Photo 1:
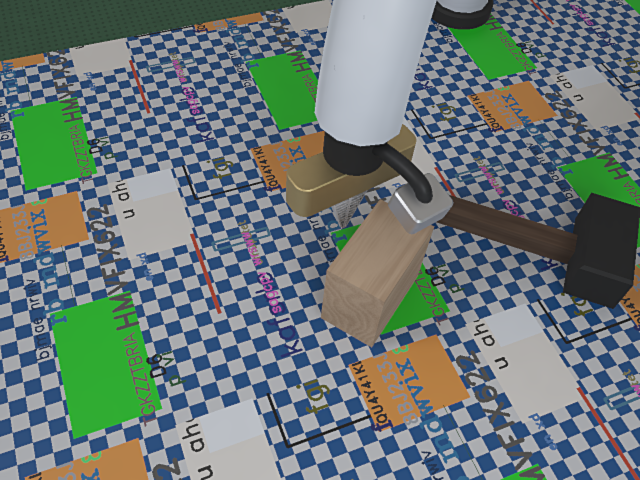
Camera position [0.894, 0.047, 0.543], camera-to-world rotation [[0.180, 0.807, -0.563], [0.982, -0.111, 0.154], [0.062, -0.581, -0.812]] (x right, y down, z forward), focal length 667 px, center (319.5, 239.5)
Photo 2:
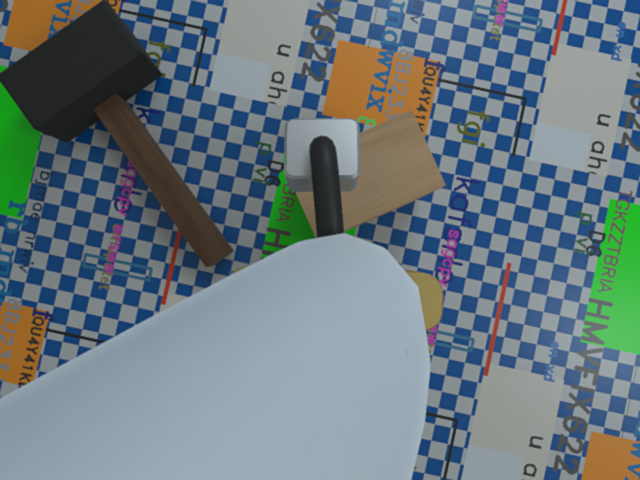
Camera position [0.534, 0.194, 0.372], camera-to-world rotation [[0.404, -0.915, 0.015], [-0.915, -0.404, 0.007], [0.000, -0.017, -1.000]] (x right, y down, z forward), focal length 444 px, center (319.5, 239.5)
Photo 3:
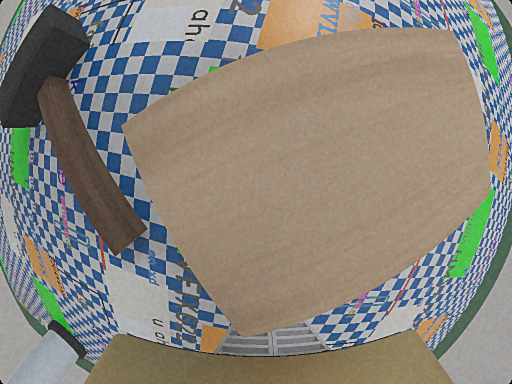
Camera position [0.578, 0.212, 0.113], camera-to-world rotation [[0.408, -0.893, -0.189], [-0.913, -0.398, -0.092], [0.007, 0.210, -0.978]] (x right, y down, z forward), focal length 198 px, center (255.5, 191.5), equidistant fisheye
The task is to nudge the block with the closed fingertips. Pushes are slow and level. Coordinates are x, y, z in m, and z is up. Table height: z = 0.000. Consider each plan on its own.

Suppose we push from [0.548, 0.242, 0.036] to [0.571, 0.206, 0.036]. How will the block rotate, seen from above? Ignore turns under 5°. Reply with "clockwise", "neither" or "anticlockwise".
neither

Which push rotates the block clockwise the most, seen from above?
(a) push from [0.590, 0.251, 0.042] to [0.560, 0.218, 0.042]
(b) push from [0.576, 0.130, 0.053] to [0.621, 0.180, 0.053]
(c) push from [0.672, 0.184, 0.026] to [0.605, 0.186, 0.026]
(c)
